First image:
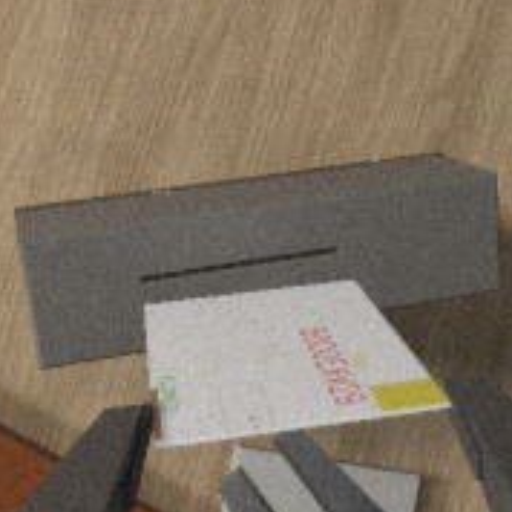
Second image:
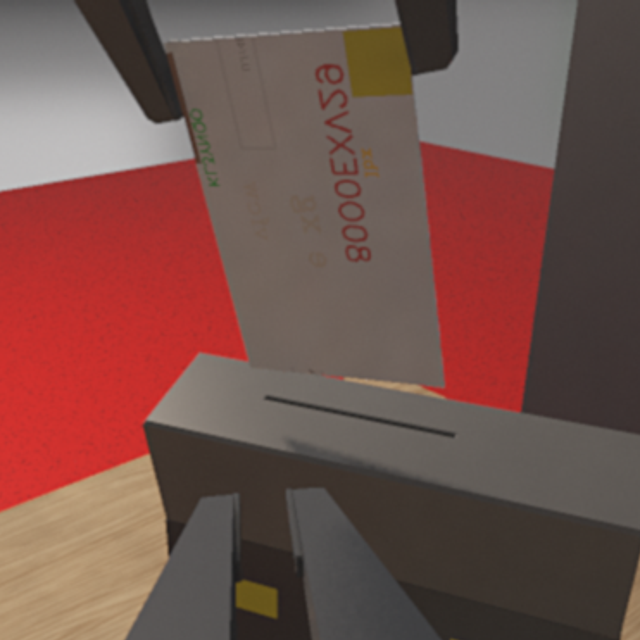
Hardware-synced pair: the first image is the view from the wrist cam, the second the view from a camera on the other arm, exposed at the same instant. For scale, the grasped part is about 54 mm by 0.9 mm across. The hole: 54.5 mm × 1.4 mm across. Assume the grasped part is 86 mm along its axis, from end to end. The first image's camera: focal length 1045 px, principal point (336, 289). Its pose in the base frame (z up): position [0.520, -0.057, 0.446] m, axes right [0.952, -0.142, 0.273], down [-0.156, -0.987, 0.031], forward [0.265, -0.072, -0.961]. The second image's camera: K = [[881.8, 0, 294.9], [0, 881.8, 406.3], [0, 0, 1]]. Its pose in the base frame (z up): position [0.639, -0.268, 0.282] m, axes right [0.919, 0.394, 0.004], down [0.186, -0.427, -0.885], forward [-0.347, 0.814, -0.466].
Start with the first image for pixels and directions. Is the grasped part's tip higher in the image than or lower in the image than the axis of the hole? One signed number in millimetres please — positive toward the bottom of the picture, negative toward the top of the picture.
3.8
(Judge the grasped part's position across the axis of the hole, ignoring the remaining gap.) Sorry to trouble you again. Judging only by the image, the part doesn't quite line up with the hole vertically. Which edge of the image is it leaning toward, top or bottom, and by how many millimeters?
Bottom, 3.8 mm
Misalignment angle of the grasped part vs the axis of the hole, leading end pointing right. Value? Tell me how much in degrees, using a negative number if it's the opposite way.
6
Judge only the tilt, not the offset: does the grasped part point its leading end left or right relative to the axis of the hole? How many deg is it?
Right, 6°
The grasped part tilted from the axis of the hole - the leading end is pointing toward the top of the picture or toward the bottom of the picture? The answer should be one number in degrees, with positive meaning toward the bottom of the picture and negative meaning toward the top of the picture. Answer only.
-1
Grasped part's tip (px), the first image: (250, 293)
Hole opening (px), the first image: (243, 264)
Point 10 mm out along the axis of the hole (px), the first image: (251, 273)
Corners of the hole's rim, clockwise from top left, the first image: (145, 277), (335, 248), (335, 252), (146, 282)
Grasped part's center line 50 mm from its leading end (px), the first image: (278, 358)
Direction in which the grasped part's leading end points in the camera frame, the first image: [-0.19, -0.27, 0.94]
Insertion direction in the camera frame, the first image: [-0.30, -0.25, 0.92]
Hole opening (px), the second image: (356, 415)
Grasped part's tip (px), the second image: (343, 376)
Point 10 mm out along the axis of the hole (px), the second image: (355, 386)
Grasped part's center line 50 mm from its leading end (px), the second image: (309, 198)
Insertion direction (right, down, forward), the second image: [0.08, 0.77, 0.63]
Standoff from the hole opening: 15.6 mm
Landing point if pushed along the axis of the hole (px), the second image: (345, 422)
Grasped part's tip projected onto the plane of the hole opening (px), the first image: (237, 278)
